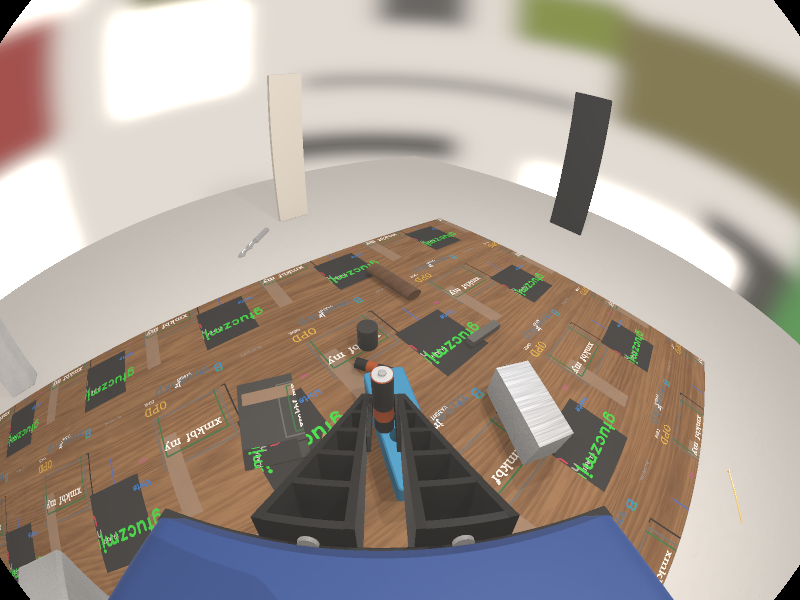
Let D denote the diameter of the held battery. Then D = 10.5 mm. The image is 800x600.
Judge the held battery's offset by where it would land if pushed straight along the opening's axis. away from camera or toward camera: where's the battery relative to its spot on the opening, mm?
toward camera, 14.1 mm

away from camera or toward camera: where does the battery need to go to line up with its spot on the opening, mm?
away from camera, 14.1 mm

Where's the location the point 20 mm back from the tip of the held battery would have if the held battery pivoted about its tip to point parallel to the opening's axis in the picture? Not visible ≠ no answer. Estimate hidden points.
x=384, y=406

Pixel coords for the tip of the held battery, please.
x=384, y=425

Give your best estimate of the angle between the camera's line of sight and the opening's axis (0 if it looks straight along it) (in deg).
27

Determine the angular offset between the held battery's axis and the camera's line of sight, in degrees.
31

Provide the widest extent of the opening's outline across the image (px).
18

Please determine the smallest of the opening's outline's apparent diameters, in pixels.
15

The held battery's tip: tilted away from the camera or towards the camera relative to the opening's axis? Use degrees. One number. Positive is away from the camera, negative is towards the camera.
-2

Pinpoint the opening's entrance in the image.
x=398, y=434

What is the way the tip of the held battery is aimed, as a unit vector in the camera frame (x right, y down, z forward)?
[-0.02, 0.82, 0.57]

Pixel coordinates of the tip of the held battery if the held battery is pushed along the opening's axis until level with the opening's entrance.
x=384, y=452

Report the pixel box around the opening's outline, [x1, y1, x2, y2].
[389, 427, 407, 442]

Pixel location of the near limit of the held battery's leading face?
x=384, y=433
